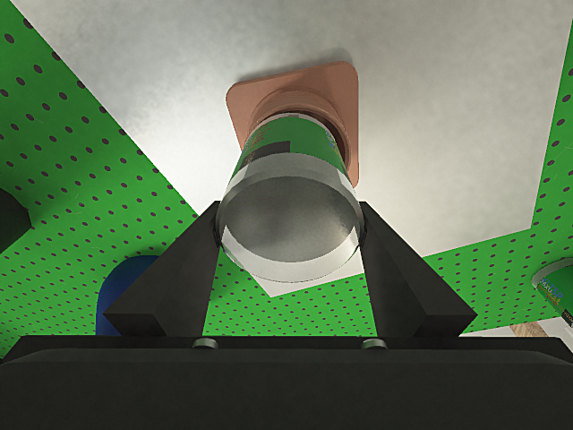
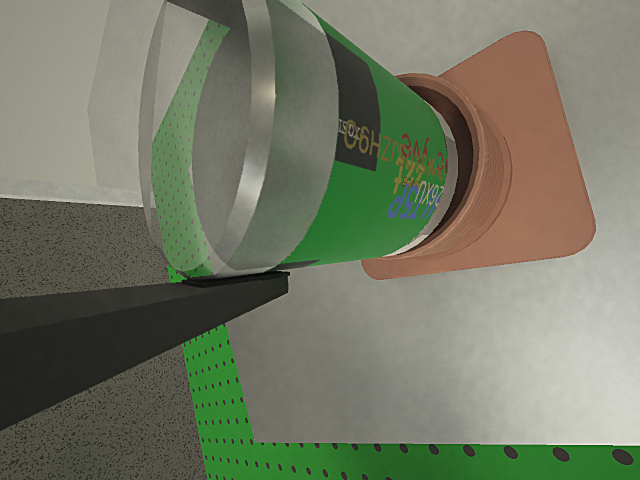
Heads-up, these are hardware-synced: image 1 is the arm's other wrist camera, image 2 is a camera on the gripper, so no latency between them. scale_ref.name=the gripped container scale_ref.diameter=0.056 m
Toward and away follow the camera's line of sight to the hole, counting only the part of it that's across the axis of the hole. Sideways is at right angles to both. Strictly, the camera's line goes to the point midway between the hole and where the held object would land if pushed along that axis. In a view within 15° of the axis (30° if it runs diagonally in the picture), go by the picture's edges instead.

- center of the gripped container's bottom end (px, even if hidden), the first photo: (290, 161)
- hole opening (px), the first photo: (296, 162)
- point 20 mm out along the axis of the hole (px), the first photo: (297, 179)
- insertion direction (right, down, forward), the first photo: [0.00, -0.63, 0.78]
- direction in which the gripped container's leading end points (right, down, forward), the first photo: [0.02, -0.60, 0.80]
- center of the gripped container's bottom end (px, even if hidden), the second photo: (378, 179)
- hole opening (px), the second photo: (382, 170)
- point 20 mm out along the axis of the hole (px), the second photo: (350, 158)
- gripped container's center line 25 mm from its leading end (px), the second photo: (333, 168)
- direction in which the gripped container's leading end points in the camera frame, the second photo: [0.69, -0.03, 0.72]
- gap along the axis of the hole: 1.1 mm
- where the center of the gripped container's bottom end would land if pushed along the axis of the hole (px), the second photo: (380, 180)
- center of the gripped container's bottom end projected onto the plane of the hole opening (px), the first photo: (290, 160)
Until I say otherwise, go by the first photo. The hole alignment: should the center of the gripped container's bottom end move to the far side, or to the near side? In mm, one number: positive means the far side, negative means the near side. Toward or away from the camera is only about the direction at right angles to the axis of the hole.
1.4
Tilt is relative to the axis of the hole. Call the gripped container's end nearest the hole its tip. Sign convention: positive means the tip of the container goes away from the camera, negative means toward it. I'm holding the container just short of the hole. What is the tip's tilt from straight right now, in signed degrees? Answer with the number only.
2
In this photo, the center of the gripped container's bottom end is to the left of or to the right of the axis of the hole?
left
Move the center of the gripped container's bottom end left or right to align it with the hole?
right
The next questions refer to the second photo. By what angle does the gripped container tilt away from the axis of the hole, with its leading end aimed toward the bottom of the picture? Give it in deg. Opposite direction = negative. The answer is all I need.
-1
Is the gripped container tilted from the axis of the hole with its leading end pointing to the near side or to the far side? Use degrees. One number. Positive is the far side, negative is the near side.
-2
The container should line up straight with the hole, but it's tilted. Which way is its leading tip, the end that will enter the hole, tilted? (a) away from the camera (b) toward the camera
b
